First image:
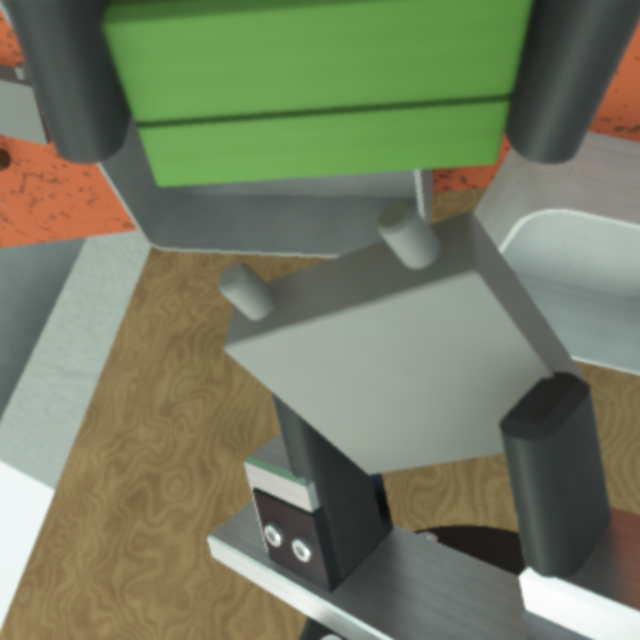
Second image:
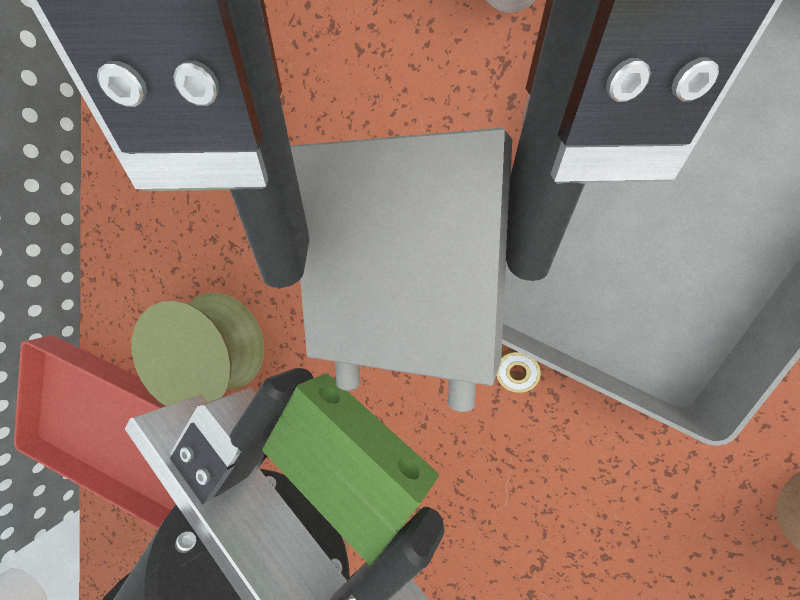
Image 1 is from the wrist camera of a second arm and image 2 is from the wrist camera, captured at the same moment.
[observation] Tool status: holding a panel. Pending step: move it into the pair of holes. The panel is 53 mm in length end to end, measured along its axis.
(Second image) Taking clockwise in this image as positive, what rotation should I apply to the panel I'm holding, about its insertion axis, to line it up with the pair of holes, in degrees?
+6.0°
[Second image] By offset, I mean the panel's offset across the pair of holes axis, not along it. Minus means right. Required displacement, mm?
2 mm
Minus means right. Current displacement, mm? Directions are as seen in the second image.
-2 mm
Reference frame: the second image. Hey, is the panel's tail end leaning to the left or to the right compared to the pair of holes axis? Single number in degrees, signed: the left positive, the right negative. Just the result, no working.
30.9
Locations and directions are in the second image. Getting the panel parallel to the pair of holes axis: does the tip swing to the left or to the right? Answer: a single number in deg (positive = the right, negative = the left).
-30.9
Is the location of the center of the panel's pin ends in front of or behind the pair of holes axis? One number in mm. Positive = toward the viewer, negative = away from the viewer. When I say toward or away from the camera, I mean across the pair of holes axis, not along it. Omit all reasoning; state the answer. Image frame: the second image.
5
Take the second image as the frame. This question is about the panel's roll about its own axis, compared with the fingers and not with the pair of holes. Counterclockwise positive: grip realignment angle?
+24.3°
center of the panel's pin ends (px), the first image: x=305, y=246
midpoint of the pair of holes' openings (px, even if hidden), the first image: x=321, y=136
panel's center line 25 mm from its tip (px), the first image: x=394, y=343
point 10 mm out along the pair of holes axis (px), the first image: x=325, y=189
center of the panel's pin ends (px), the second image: x=401, y=395
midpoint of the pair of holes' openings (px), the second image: x=367, y=430
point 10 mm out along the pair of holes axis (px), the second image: x=386, y=401
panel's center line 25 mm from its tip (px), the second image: x=399, y=287
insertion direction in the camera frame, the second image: [-0.49, 0.81, 0.31]
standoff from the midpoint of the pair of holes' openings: 16 mm
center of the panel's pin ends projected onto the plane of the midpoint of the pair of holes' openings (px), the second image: x=367, y=446
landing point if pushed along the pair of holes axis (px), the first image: x=296, y=164
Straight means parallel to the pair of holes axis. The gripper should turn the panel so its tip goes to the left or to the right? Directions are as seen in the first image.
So the tip goes to the right.
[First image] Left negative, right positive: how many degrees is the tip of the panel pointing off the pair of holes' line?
-29.3°
